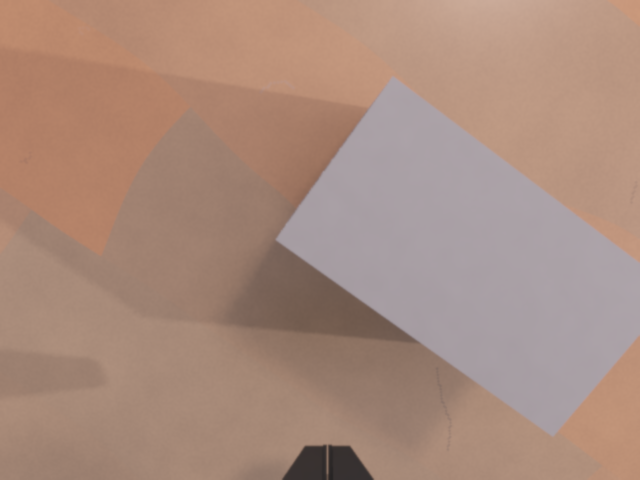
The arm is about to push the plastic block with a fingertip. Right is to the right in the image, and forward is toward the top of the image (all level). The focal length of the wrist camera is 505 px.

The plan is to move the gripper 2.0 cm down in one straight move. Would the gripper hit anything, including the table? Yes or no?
No
